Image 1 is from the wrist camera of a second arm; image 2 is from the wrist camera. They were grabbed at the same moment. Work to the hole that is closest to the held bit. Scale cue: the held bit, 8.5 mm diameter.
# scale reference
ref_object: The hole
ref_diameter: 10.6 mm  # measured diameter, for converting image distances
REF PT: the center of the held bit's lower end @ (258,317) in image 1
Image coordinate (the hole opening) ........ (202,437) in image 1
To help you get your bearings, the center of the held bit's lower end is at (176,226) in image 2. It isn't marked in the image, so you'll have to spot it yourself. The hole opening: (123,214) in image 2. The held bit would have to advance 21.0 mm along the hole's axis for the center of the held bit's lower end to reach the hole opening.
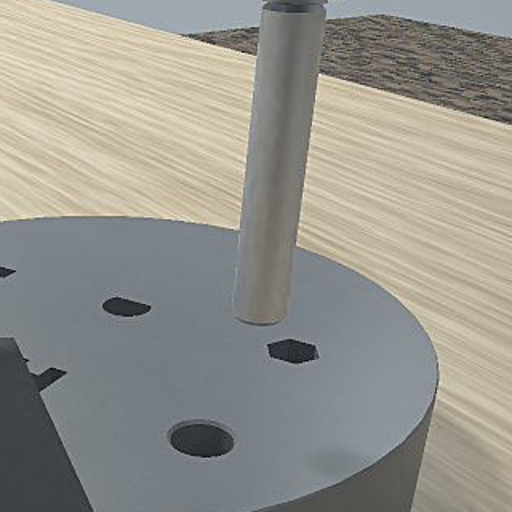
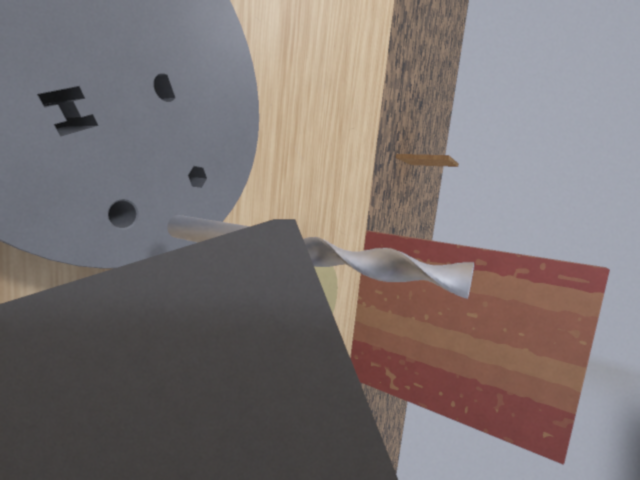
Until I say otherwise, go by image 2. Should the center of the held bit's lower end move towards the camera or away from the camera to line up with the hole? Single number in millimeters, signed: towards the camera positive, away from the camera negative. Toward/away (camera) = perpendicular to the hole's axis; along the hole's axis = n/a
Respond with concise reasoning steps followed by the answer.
Image 2: leading end at (176,226), hole at (123,214)
Image 1: leading end at (258,317), hole at (202,437)
Let g be the gap along the axis, d the offset away from image 2's camera, and s the offset downward in image 2
s ≈ 0.1 mm
In image 2 it looks 17.2 mm out along the axis: 0.49 g + 0.87 d = 17.2
In image 1 it looks 19.5 mm out along the axis: 0.85 g + 0.22 d - 0.49 s = 19.5
Solving: g = 20.9 mm, d = 8.0 mm
=> +8.0
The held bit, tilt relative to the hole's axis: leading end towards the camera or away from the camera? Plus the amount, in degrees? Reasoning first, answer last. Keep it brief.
If it were straight, the held bit would be seen about 37° from end-on
It's seen about 38° from end-on
Its tail end leans 38 - 37 = 1° away from the camera, so its leading end points towards the camera
=> Towards, 1°
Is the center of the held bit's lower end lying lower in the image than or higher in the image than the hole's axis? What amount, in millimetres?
Lower, 0.1 mm
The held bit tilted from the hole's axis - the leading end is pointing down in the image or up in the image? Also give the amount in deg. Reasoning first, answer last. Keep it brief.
Leading end at (176,226)
50 mm back along its center line: (286,246)
If it were straight, that would be at (283,249)
The difference has a component of 3.1 px up in the image
At about 3.36 px/mm, that's 3.1 / 3.36 = 0.9 mm
Its tail end leans asin(0.9 / 50) = 1° that way, so its leading end points down in the image
=> Down, 1°
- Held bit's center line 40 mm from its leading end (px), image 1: (289,45)
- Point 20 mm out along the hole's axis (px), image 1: (210,329)
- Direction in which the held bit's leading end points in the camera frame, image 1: [-0.01, 0.87, 0.50]
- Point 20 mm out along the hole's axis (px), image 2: (155,221)
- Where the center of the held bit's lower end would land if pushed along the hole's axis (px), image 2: (143,219)
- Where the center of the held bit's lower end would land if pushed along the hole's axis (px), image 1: (246,430)
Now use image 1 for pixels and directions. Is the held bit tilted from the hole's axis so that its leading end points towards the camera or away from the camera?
Towards
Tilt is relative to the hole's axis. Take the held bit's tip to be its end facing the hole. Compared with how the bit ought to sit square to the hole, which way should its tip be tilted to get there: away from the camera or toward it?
Away from the camera
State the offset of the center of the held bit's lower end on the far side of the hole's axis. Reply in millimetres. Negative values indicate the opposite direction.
+3.4
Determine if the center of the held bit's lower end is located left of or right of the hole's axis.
Right
